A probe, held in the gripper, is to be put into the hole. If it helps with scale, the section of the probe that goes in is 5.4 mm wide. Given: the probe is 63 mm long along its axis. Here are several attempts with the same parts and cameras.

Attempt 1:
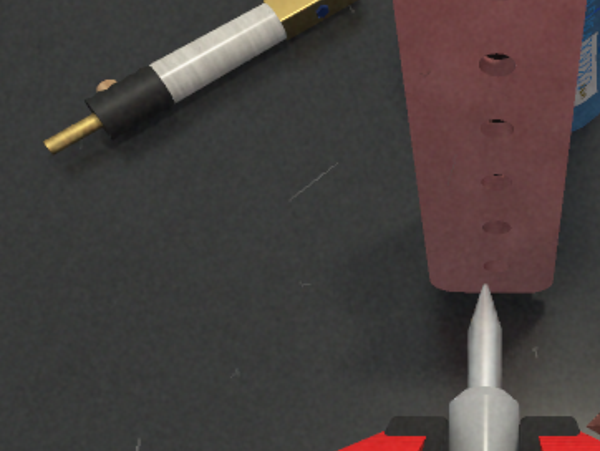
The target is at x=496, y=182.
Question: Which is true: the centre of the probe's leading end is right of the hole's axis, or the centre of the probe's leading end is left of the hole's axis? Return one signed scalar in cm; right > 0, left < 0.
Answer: -0.2

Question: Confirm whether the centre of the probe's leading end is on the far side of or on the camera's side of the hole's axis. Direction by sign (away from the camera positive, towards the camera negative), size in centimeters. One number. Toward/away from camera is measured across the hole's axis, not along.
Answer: -1.1
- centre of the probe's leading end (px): x=485, y=285

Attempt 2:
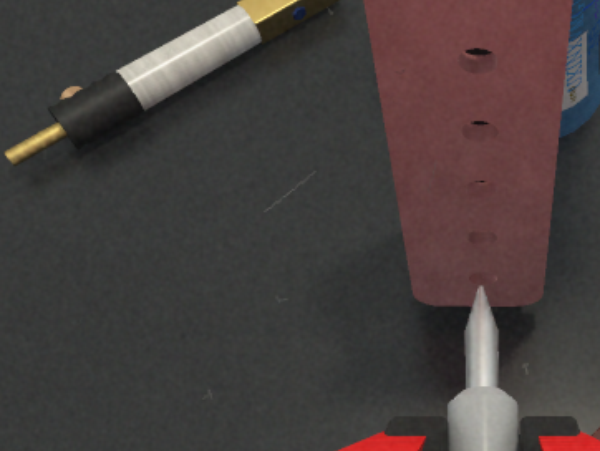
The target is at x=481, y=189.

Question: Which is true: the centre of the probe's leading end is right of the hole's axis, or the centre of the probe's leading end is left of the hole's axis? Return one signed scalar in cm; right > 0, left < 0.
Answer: 0.0

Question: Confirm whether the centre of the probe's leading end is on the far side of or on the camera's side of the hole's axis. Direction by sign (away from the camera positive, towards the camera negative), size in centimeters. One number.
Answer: 0.0
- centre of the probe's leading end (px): x=480, y=286

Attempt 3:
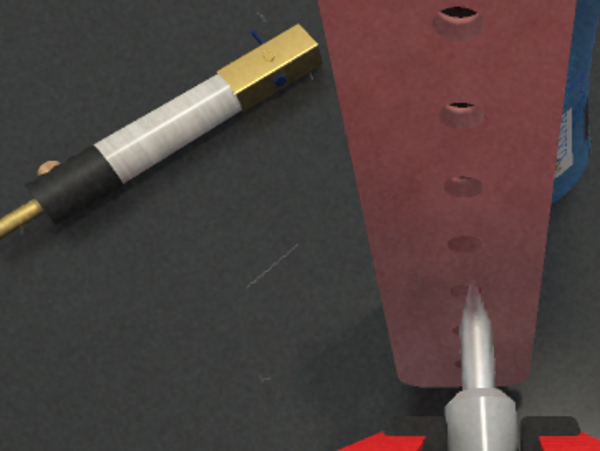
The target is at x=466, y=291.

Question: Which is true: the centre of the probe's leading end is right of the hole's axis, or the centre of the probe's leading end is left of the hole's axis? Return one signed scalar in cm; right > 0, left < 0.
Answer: +0.1

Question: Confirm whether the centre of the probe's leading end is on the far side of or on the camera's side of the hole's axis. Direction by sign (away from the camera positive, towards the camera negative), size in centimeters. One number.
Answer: -0.8
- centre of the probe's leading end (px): x=473, y=280

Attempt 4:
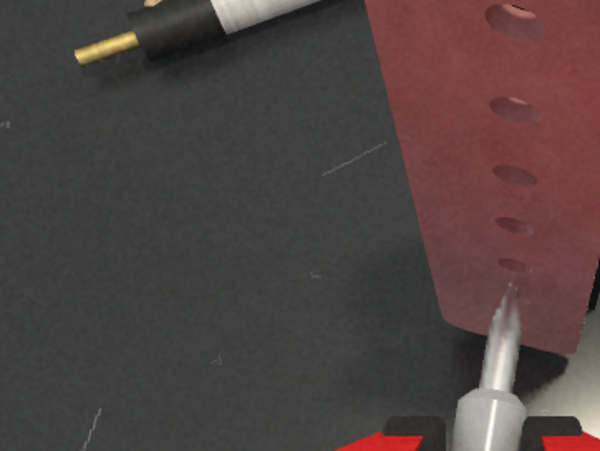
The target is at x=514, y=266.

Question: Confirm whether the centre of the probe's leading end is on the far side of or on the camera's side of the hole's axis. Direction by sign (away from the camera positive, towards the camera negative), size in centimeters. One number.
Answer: +0.7
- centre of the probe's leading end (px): x=513, y=280

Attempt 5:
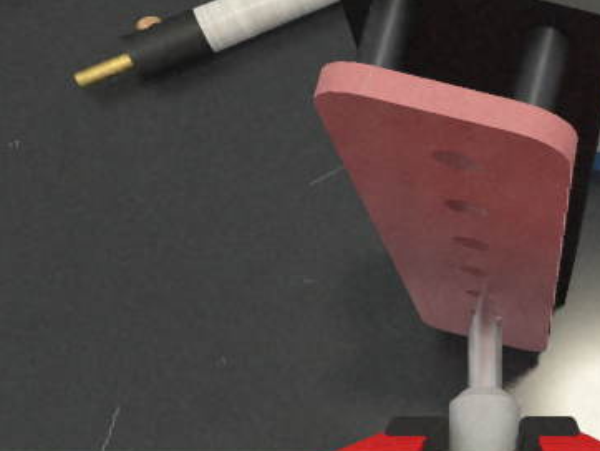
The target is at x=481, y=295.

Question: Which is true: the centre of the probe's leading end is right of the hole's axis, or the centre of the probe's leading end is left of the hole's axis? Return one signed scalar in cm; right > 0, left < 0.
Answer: 0.0

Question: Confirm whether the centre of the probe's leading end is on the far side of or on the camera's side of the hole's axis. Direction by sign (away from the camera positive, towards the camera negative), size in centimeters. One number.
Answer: -1.1
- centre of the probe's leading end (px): x=485, y=285

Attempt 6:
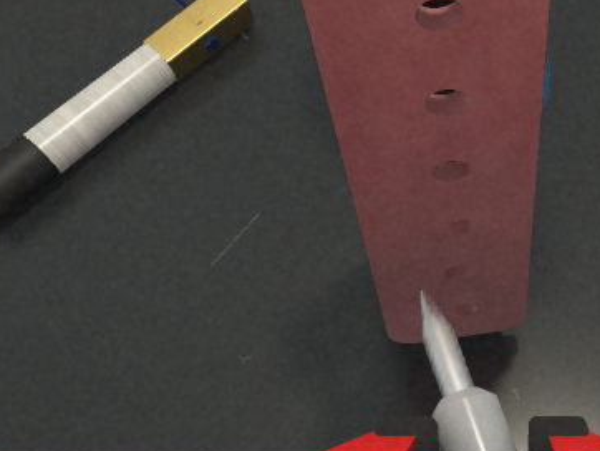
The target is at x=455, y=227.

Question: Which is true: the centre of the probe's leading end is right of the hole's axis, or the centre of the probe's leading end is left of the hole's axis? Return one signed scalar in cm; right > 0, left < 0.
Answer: -0.7

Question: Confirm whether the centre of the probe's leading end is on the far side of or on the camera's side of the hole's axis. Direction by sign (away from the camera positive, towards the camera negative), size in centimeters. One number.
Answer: +0.7
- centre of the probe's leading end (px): x=422, y=290
